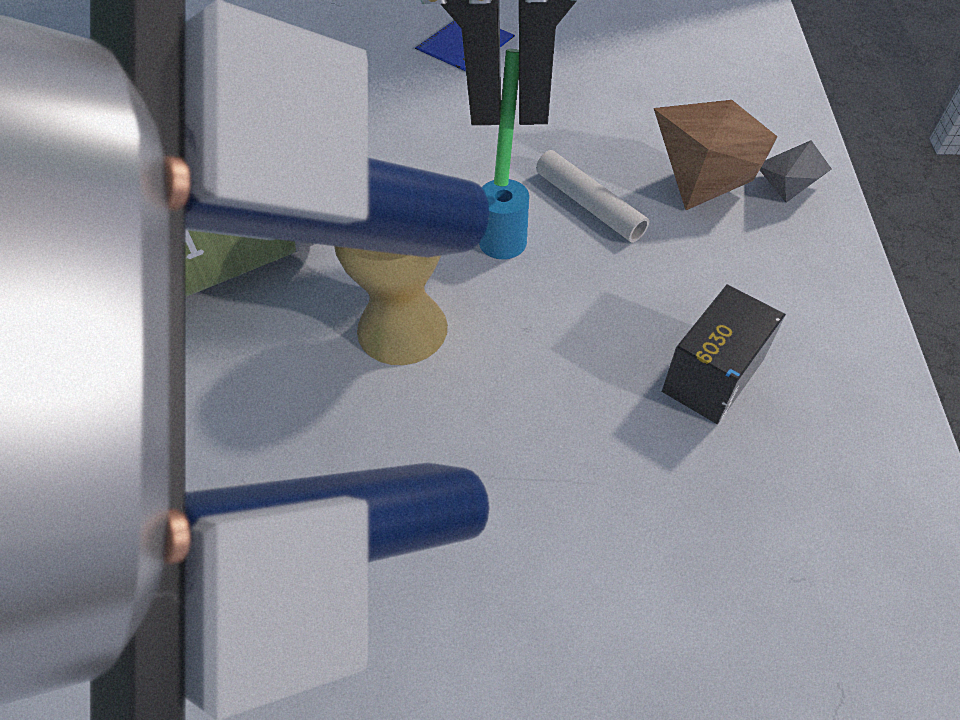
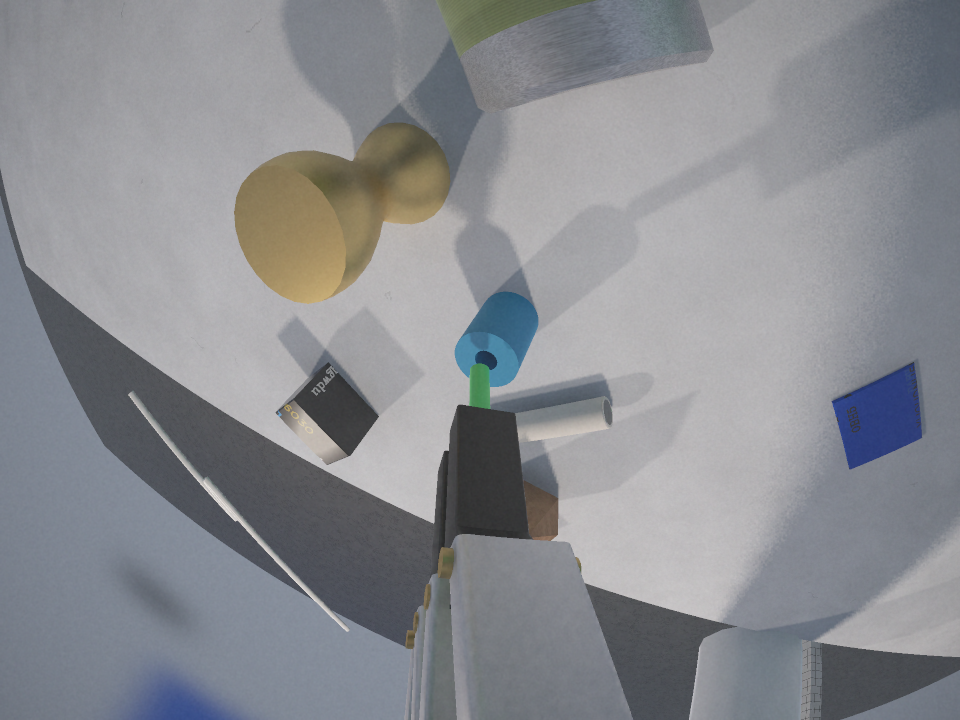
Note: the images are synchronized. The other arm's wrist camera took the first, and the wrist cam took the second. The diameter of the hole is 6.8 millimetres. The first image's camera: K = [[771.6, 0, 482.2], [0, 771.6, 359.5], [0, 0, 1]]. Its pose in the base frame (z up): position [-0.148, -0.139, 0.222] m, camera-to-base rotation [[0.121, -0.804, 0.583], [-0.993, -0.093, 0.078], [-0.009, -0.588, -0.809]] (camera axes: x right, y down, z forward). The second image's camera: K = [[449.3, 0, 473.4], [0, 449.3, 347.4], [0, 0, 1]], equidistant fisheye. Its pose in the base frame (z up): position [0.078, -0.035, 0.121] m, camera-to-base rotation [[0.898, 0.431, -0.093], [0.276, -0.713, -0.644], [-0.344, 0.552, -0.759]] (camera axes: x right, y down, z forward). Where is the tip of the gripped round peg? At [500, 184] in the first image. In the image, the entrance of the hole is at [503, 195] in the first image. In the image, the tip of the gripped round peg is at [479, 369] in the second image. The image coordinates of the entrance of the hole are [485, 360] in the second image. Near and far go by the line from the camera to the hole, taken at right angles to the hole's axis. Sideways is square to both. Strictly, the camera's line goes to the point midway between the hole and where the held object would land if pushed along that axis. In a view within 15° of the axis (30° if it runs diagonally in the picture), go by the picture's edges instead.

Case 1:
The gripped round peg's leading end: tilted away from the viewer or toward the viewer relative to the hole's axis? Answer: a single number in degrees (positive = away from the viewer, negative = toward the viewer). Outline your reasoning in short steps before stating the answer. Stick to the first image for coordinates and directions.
If it were straight, the gripped round peg would be seen about 49° from end-on
It's seen about 70° from end-on
Its back end leans 70 - 49 = 21° away from the viewer, so its leading end points toward the viewer
Answer: -21
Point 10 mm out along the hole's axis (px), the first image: [504, 174]
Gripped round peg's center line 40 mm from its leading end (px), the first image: [511, 71]
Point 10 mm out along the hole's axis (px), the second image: [473, 381]
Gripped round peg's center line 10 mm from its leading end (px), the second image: [479, 397]
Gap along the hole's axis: 5.8 mm
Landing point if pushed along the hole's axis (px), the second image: [486, 357]
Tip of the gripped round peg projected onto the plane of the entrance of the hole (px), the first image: [500, 195]
